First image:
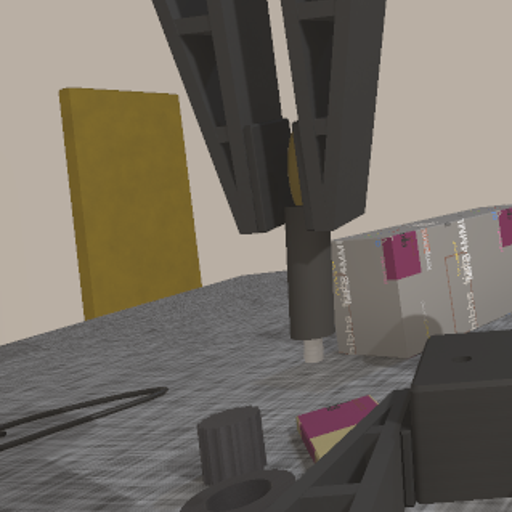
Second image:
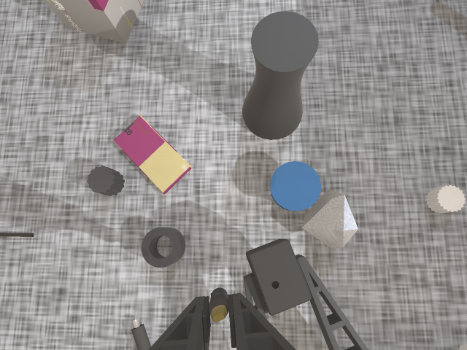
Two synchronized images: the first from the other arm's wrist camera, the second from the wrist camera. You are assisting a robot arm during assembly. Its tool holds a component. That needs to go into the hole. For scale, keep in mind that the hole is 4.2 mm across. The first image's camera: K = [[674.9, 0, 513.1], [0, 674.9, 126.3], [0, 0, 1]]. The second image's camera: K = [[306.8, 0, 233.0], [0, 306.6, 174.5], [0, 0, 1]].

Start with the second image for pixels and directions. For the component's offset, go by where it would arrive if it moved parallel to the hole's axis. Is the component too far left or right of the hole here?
left
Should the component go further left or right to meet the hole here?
right
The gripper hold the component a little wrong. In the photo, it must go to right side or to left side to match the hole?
Right side
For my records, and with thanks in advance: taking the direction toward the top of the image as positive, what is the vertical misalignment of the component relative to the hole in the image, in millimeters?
-5.0 mm
